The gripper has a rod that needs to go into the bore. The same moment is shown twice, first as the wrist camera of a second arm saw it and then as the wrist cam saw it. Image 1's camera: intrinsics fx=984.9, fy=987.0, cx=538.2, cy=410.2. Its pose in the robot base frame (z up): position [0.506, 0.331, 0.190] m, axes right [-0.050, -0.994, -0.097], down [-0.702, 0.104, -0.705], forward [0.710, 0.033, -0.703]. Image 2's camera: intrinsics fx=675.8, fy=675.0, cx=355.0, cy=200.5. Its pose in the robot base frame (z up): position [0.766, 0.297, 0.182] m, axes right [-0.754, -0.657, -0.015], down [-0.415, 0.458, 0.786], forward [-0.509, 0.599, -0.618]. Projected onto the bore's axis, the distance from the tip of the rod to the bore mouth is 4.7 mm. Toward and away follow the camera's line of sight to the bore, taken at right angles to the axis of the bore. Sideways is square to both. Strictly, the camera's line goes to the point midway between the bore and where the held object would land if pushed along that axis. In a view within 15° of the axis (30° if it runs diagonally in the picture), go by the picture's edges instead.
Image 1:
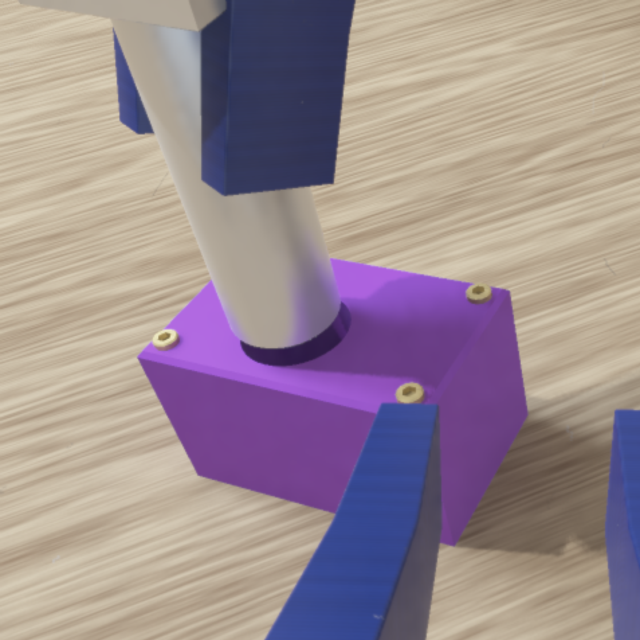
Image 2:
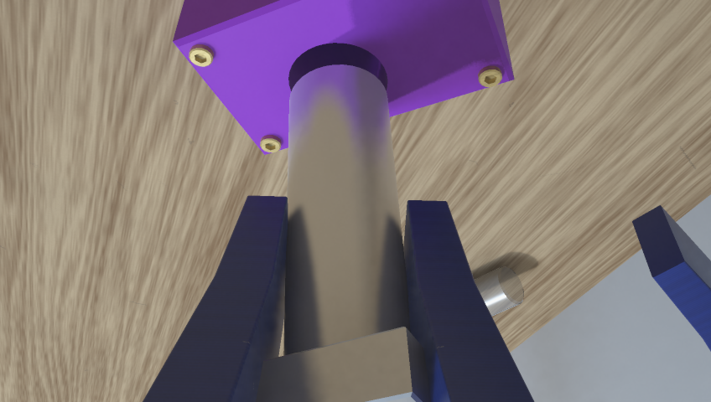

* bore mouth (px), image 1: (295, 328)
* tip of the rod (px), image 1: (287, 315)
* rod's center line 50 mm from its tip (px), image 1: (225, 126)
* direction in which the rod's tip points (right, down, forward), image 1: [0.06, 0.67, 0.74]
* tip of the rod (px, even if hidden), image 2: (338, 97)
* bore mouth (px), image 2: (338, 82)
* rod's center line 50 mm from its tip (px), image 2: (344, 253)
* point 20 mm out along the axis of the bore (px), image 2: (335, 136)
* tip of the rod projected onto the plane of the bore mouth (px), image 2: (338, 85)
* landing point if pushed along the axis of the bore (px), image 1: (292, 330)
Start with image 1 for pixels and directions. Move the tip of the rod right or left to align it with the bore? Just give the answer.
right
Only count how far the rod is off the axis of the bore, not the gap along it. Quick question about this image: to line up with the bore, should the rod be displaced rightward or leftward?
It should be displaced rightward.
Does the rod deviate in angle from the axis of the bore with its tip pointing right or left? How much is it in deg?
left, 1 deg
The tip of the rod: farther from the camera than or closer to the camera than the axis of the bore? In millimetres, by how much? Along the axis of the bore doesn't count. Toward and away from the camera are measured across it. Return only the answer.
closer, 1 mm
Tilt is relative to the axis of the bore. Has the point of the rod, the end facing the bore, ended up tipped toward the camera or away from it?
Away from it
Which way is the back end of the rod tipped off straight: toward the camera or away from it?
The back end is tipped toward the camera.
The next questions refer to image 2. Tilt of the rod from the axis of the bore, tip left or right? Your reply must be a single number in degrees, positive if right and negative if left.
-3
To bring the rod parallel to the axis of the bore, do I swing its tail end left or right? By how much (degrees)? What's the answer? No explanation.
left, 3 deg
